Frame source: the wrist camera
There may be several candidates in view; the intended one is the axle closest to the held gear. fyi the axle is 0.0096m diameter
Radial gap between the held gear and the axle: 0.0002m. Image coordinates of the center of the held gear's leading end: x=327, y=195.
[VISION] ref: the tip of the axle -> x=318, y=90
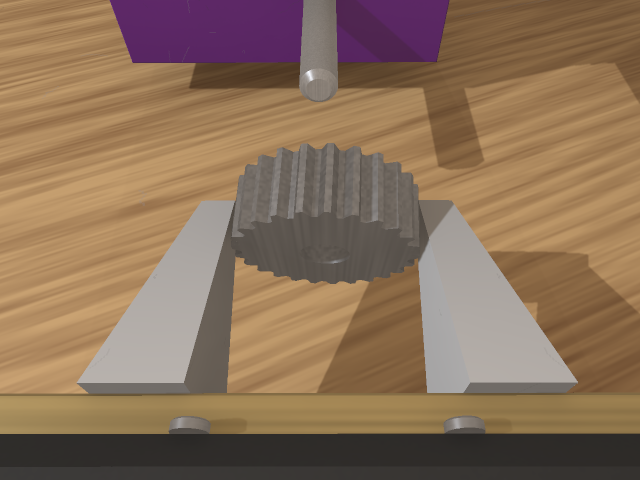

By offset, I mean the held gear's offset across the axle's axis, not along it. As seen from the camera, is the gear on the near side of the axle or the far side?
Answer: far
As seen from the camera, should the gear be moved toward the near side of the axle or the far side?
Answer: near
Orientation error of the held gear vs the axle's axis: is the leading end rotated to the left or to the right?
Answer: right
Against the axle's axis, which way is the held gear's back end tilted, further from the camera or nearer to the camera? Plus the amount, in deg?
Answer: further, 13°
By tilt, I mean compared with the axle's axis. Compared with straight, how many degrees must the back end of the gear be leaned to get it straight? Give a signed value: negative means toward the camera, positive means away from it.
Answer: -13°
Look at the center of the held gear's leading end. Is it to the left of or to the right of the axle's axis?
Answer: right
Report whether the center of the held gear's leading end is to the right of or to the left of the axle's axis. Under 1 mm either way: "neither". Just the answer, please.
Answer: right
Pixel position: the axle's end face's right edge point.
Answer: x=331, y=90
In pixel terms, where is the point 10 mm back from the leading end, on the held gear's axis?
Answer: x=325, y=239
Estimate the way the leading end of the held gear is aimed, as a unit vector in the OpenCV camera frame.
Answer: [0.05, -0.92, 0.38]
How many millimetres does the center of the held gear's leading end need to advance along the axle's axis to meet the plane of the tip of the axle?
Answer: 33 mm
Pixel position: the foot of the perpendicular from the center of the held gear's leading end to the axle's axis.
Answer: x=317, y=189
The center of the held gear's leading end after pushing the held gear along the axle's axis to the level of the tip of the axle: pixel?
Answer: x=327, y=96
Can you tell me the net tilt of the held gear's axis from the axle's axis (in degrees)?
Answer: 14°
